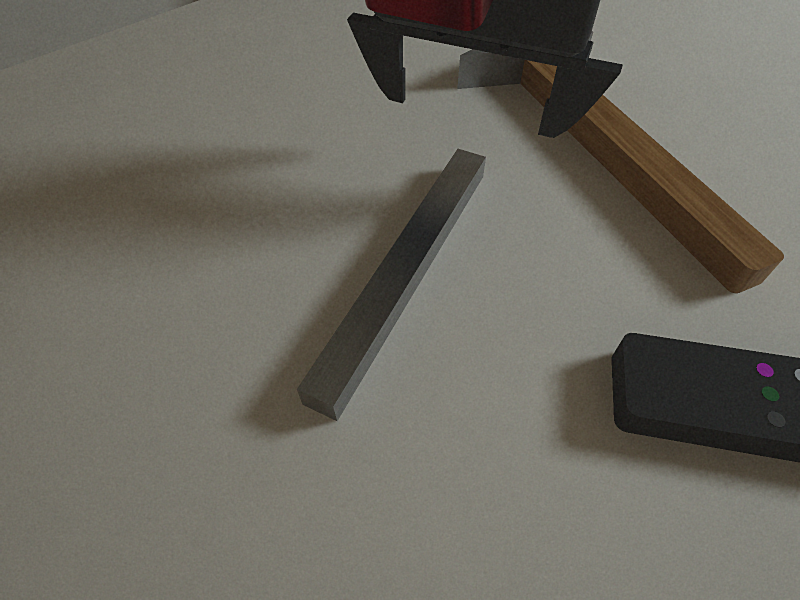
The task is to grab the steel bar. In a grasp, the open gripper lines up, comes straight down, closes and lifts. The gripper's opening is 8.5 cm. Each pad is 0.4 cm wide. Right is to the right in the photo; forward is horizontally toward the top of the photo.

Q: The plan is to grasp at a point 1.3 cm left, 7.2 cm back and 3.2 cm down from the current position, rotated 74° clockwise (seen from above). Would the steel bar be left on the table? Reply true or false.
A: true
